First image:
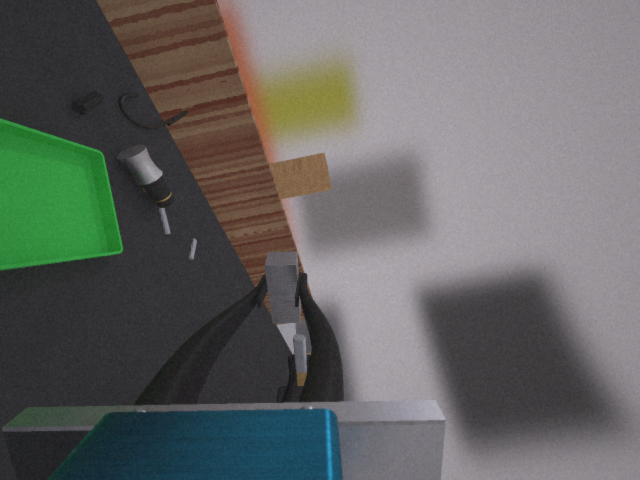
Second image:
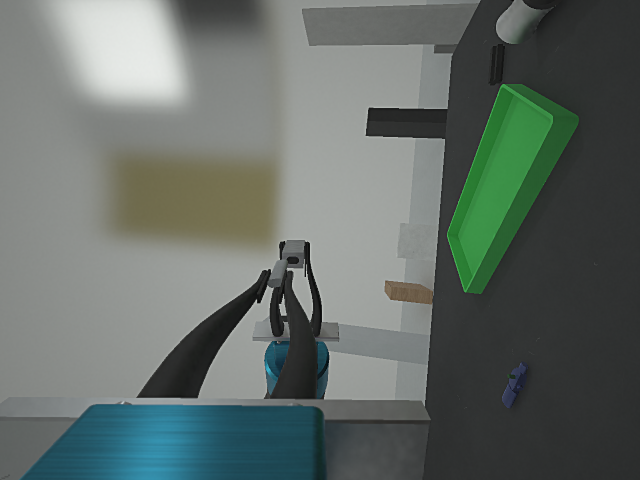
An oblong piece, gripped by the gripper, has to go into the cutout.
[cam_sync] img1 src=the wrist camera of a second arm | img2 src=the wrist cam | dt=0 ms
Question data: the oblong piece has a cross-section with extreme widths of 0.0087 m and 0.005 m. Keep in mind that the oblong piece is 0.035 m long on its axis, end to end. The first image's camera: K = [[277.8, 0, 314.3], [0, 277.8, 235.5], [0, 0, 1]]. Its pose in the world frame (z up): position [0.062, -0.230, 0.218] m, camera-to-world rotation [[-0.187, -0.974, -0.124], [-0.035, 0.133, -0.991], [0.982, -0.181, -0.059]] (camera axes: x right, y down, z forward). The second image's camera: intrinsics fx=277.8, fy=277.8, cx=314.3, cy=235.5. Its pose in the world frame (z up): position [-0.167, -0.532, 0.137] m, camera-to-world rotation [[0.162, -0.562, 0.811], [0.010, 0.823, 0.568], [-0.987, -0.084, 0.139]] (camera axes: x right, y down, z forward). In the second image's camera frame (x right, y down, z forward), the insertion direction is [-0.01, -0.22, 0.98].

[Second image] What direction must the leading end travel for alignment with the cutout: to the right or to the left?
Right

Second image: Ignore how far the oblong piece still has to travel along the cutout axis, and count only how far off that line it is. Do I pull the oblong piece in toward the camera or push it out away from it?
Push it out away from the camera, 4.9 mm.

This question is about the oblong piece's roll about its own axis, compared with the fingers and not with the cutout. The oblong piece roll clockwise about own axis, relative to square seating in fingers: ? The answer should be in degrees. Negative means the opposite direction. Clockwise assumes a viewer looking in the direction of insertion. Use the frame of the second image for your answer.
-10
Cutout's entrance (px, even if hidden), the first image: [287, 315]
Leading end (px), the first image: [299, 337]
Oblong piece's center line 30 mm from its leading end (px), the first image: [301, 365]
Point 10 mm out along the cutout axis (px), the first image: [288, 326]
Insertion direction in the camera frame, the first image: [-0.03, -0.87, -0.50]
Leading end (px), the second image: [281, 263]
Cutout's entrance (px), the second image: [292, 260]
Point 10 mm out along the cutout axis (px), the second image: [291, 264]
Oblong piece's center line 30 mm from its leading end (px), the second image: [276, 279]
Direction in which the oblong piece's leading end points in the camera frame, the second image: [-0.01, -0.22, 0.98]
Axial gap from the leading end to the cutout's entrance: 27.8 mm
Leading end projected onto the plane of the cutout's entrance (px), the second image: [285, 252]
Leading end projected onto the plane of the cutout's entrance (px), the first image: [296, 307]

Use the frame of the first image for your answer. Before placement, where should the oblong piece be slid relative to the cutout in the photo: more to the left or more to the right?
It should be slid more to the left.
